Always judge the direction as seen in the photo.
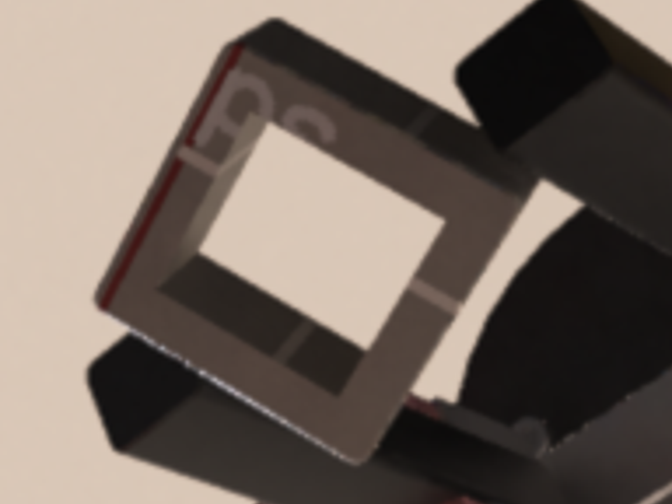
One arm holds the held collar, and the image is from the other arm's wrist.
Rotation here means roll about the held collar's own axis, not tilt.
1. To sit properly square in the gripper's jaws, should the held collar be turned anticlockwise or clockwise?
Clockwise
